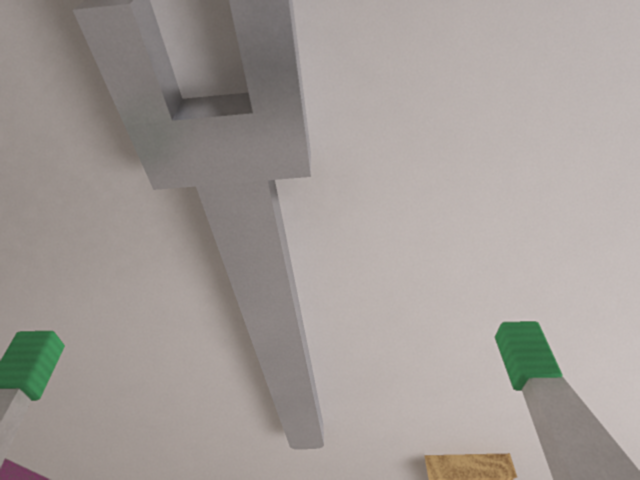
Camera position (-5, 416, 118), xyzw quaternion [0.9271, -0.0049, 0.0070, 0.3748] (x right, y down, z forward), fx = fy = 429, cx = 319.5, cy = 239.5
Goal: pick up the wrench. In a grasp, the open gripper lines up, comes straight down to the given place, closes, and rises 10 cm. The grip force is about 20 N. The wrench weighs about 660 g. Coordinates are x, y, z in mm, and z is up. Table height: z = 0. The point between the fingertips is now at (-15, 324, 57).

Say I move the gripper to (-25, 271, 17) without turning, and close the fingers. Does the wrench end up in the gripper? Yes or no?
No

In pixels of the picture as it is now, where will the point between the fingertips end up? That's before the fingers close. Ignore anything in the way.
(268, 324)

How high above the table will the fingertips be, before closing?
17 mm

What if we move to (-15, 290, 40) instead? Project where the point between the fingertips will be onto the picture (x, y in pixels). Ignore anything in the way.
(289, 346)

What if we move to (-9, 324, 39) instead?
(304, 278)

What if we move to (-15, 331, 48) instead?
(279, 287)

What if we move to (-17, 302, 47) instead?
(278, 347)
